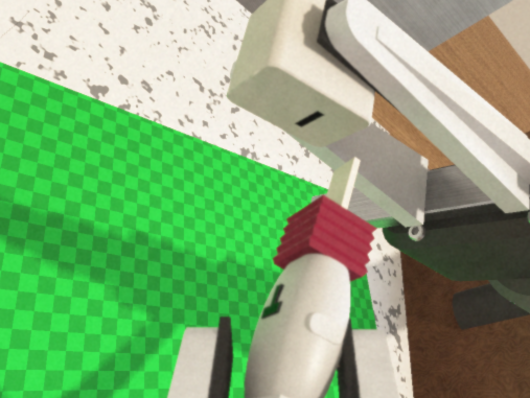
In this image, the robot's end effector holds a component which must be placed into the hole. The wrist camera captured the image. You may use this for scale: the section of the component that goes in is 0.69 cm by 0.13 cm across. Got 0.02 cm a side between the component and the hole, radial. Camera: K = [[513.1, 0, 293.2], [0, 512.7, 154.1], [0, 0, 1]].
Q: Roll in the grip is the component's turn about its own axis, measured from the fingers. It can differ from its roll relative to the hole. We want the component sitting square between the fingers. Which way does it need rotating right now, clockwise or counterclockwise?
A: It needs rotating counterclockwise, by 31°.
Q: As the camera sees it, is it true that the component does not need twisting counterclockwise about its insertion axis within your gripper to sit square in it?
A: No
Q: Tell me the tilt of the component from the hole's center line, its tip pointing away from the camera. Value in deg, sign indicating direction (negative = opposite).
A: 11
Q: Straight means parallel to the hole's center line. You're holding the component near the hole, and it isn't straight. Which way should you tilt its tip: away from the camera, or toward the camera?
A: toward
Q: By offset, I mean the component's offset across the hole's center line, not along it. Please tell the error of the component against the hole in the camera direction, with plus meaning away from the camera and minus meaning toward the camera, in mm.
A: +3 mm
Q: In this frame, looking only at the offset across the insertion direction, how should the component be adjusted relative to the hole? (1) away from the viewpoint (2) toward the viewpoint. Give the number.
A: 2
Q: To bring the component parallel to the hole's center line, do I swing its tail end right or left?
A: Right
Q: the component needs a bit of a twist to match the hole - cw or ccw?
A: cw
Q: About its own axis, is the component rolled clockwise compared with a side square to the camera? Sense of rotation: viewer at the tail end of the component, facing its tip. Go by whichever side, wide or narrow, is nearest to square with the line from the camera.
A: Yes
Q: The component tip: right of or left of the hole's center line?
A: Right
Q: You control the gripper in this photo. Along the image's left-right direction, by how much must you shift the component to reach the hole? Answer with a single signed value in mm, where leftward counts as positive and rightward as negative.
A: +9 mm
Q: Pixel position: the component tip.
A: (346, 165)
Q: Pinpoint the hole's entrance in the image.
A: (309, 119)
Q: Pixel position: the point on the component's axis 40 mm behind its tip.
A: (286, 376)
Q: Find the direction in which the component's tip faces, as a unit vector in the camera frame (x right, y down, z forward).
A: [0.28, -0.74, 0.61]
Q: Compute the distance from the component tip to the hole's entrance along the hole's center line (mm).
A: 7 mm
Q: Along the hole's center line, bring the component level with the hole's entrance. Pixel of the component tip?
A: (351, 135)
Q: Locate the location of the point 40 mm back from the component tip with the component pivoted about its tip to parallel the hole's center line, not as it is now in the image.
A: (311, 392)
